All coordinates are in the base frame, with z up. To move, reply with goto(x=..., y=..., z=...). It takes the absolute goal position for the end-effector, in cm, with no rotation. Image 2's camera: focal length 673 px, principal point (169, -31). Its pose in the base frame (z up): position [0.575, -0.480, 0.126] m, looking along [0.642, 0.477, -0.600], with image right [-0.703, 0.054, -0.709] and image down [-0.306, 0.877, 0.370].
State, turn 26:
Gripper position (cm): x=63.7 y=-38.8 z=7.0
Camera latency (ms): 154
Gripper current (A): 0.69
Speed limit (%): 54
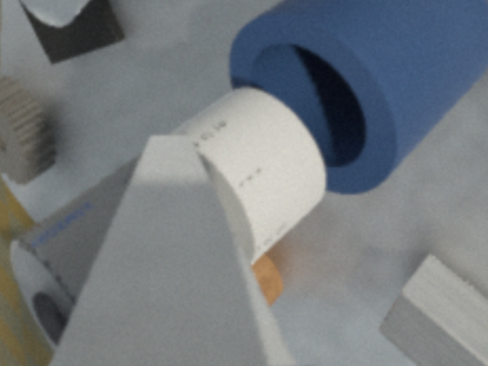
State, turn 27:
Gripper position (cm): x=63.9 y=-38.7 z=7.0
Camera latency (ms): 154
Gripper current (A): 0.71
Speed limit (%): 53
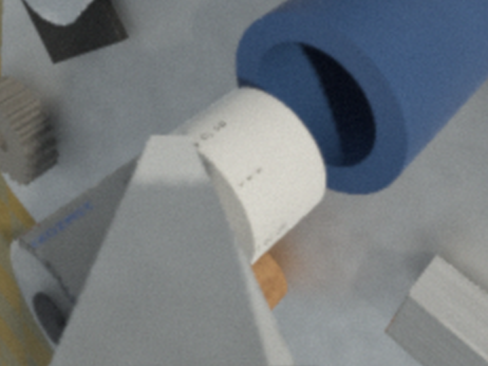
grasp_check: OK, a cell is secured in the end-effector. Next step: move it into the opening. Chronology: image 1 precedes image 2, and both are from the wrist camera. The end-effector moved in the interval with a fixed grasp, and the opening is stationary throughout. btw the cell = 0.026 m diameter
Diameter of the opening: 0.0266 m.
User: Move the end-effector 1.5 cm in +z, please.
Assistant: goto(x=63.9, y=-38.7, z=8.5)
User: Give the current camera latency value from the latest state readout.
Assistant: 154 ms
